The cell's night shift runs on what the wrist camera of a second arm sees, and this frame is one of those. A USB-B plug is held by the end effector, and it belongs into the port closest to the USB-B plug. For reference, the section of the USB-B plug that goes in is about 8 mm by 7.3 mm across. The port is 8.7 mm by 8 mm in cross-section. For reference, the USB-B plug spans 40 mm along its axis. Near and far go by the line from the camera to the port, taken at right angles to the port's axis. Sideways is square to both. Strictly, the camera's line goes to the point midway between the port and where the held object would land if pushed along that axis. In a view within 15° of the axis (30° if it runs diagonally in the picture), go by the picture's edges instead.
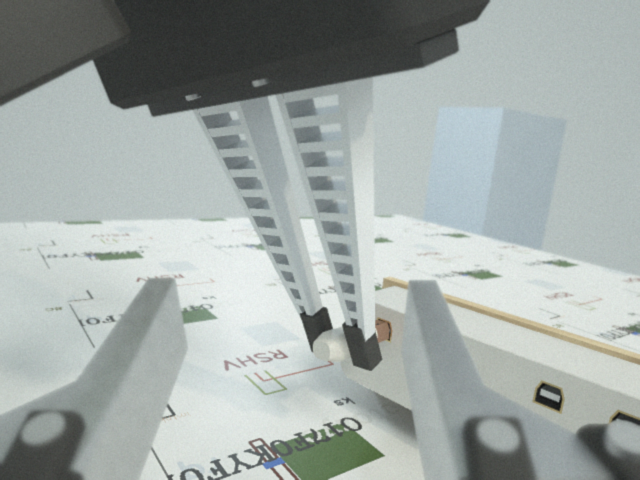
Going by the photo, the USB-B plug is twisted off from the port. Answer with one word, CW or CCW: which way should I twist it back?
CW
